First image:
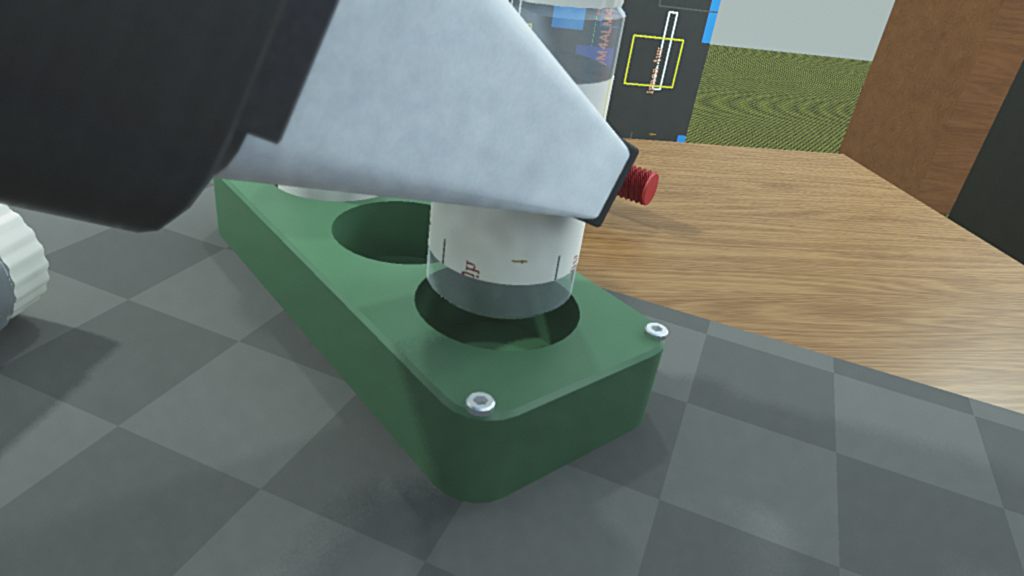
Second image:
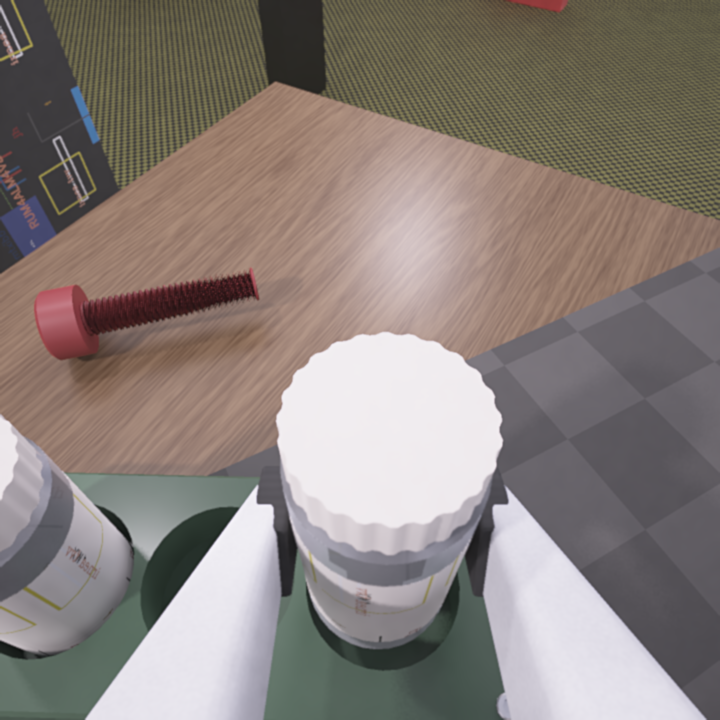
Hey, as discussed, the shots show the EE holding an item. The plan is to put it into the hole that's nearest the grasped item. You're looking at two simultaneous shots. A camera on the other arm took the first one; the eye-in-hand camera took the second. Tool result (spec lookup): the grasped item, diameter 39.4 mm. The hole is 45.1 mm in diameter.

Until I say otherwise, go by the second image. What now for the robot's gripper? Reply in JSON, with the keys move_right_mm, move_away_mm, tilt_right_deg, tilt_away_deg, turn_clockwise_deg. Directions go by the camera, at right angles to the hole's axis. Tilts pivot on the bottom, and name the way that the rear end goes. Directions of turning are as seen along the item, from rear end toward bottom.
{"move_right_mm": 2.0, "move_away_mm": -1.0, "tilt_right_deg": 0, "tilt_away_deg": 0, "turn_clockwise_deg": 0}
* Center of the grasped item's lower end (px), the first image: (499, 283)
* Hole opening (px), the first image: (497, 302)
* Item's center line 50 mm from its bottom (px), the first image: (523, 99)
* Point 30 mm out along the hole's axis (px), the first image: (511, 200)
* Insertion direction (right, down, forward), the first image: [-0.12, 0.86, 0.50]
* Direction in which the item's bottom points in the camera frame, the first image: [-0.12, 0.86, 0.50]
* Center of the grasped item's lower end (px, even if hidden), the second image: (376, 574)
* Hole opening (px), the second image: (382, 583)
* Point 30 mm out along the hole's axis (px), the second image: (386, 549)
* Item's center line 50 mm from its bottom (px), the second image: (382, 504)
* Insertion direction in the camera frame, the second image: [0.00, 0.61, 0.79]
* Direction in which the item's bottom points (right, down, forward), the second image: [0.00, 0.61, 0.79]
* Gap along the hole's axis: 4.8 mm
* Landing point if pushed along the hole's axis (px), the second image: (376, 579)
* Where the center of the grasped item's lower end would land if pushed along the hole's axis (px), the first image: (497, 298)

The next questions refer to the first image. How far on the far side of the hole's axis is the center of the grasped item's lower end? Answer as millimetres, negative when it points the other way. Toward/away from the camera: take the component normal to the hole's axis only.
2.2
